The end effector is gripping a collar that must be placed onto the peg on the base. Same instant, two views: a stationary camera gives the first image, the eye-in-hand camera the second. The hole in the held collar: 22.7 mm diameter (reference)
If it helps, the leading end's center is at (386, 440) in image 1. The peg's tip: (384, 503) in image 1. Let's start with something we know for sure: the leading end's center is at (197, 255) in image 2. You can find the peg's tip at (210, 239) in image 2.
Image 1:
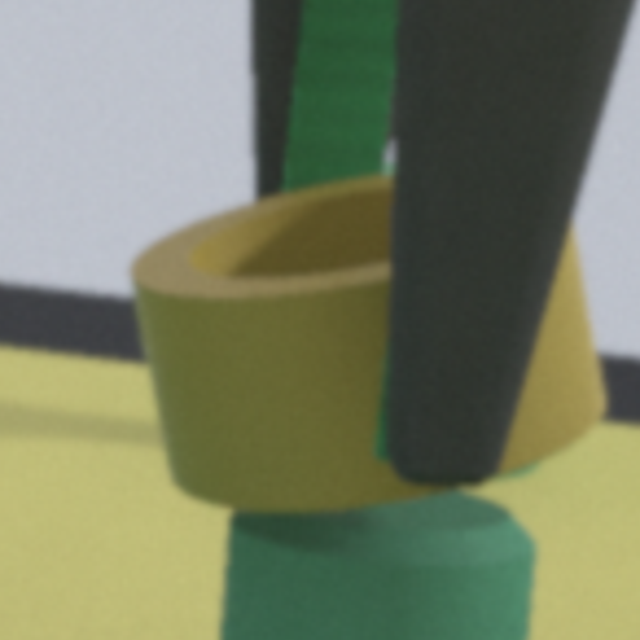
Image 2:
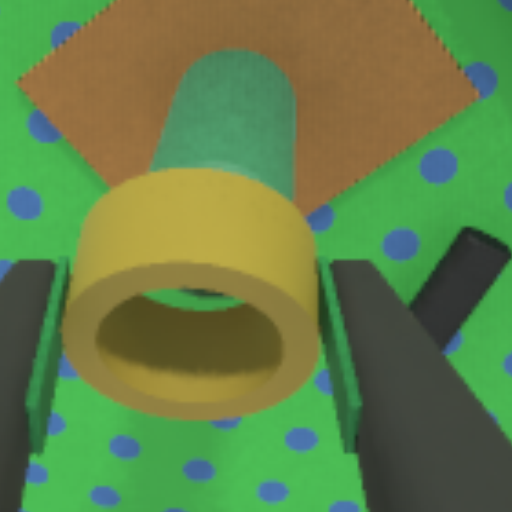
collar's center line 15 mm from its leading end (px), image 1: (349, 240)
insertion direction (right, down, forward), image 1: [-0.05, 0.99, 0.16]
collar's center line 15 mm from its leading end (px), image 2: (189, 344)
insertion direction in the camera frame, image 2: [0.11, -0.38, 0.92]
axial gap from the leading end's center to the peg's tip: 4.3 mm
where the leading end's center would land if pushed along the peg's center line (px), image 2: (200, 238)
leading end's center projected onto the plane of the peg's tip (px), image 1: (381, 499)

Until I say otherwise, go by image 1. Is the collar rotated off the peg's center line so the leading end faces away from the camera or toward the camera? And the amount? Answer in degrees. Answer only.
away, 6.6°

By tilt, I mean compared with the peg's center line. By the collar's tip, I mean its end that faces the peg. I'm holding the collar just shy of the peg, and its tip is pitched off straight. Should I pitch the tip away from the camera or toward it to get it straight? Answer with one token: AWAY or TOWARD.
TOWARD

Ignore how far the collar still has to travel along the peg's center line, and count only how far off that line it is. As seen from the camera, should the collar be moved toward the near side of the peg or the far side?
near

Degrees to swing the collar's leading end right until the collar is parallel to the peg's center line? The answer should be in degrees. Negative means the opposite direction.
-14.5

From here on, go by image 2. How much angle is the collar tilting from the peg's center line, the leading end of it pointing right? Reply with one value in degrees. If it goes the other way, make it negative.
-4.8

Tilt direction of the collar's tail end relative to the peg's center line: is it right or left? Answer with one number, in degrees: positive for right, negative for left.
4.8
